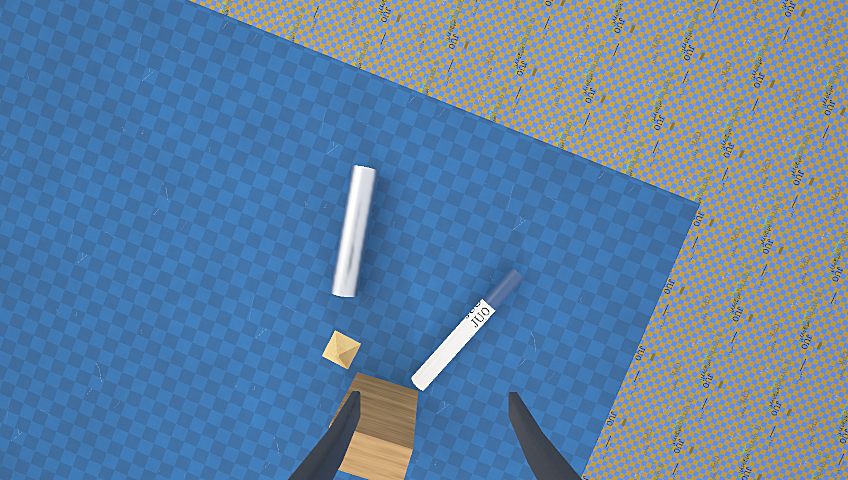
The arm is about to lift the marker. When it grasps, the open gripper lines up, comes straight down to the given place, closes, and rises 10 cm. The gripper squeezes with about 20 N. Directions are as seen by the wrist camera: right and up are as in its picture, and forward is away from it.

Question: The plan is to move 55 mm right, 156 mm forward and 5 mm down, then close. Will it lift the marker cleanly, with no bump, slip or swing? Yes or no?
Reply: No
